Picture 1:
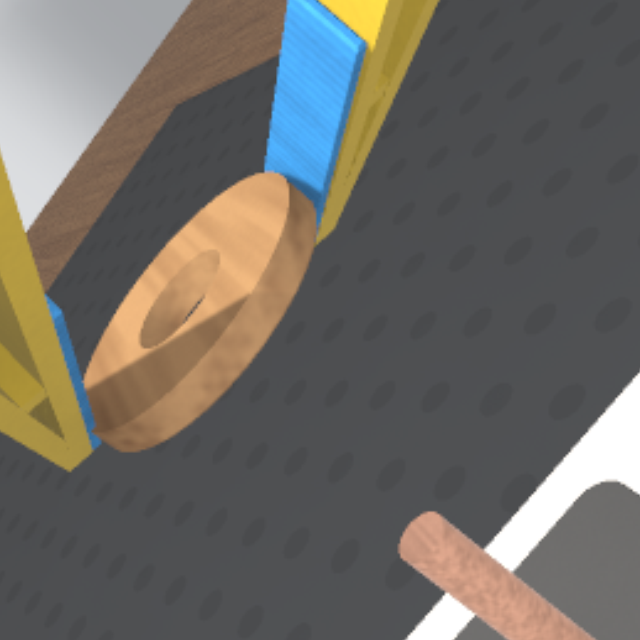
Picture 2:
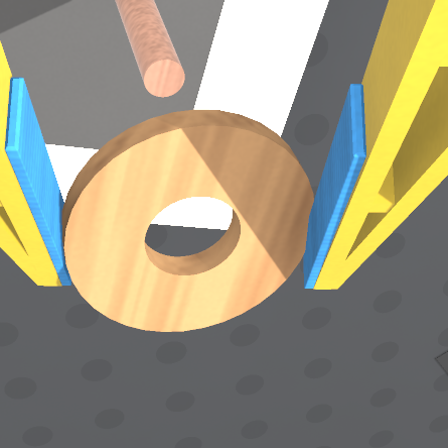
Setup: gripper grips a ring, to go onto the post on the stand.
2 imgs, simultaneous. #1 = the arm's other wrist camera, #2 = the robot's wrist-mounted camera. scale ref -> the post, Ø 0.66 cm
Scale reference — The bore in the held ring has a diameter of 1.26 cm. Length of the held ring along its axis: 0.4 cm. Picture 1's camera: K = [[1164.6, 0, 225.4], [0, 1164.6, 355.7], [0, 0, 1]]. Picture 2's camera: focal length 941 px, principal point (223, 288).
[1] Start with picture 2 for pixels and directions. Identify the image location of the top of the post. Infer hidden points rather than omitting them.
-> (164, 78)
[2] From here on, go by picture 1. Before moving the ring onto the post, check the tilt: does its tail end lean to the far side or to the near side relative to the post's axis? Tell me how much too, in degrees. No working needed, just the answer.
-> 0 degrees
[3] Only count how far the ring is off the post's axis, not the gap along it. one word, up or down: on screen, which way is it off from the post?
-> up
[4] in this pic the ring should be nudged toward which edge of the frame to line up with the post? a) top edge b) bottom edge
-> b
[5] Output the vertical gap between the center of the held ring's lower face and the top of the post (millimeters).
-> 36.2 mm
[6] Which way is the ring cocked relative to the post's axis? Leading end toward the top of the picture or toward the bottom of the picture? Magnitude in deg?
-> up, 1 degree
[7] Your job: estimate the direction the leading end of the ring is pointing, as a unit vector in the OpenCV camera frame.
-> [0.74, 0.56, 0.37]
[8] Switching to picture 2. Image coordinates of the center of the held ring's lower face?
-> (186, 218)
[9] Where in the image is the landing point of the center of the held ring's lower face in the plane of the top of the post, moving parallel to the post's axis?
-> (139, 81)
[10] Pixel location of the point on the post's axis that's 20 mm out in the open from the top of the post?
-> (190, 146)
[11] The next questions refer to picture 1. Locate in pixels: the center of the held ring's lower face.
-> (207, 320)
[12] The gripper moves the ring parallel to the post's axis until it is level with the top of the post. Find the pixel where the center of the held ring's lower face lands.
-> (439, 506)
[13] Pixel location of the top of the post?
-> (420, 536)
